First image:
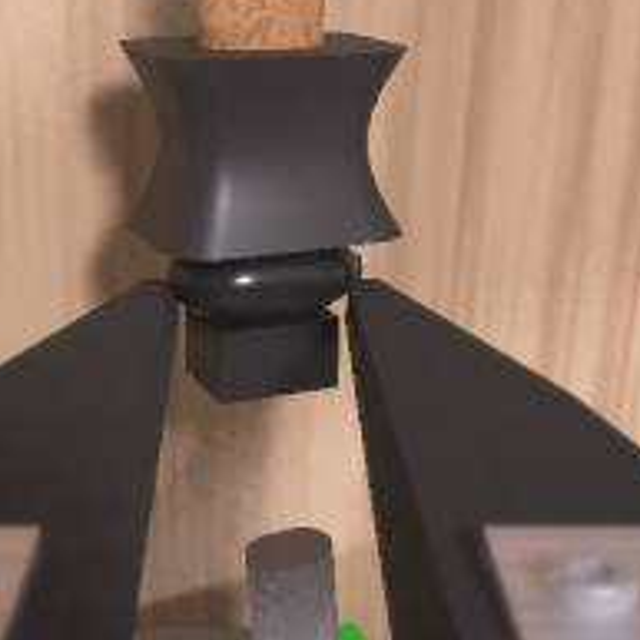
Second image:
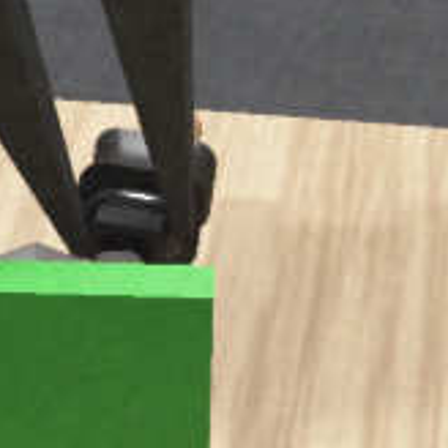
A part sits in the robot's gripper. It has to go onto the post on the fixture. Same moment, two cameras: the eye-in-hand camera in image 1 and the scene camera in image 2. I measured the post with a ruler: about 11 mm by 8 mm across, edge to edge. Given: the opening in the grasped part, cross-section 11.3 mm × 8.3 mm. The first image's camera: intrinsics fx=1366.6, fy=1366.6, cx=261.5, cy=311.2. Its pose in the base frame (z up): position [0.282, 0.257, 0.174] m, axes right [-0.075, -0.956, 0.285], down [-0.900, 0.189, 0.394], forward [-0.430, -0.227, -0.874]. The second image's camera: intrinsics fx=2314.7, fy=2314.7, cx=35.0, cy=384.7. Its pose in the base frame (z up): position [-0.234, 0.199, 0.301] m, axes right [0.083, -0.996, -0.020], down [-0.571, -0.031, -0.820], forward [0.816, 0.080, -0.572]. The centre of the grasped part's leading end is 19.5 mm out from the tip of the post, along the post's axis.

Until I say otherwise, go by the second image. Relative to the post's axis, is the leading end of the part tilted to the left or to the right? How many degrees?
Left, 7.0 degrees
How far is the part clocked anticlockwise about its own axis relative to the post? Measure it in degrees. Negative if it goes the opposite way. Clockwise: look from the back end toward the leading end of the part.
5.7
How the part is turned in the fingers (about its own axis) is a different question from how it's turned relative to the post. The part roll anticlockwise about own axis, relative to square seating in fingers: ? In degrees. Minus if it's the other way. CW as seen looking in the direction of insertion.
22.0
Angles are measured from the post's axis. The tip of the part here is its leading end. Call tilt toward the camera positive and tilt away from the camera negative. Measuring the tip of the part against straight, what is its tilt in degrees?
+6.1°
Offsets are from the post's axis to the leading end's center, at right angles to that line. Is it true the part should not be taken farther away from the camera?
Yes
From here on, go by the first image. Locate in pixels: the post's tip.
(288, 548)
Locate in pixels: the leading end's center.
(261, 379)
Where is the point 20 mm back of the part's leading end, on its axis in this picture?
(261, 219)
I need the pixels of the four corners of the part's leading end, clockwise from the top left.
(183, 371), (299, 356), (341, 388), (219, 406)
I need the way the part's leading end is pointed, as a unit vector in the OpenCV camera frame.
[0.00, 0.95, 0.30]
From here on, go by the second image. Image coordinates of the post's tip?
(118, 266)
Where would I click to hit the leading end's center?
(124, 250)
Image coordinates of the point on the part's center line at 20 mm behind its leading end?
(138, 214)
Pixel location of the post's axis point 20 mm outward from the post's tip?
(123, 218)
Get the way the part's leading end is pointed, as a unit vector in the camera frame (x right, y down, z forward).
[-0.20, 0.47, -0.86]
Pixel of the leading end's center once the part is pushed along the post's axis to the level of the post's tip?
(119, 298)
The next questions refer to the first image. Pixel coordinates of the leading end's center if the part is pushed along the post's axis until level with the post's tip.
(272, 513)
